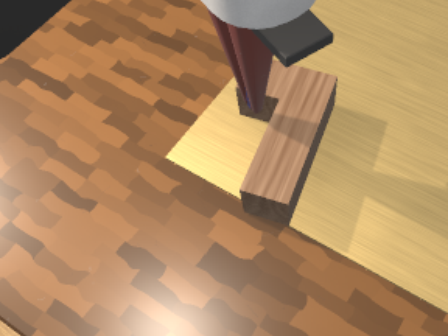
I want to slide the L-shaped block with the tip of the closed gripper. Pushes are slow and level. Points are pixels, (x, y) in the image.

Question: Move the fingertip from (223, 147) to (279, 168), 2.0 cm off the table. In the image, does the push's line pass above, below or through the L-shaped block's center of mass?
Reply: Below it

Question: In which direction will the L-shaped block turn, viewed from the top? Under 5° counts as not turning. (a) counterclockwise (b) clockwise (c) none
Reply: a
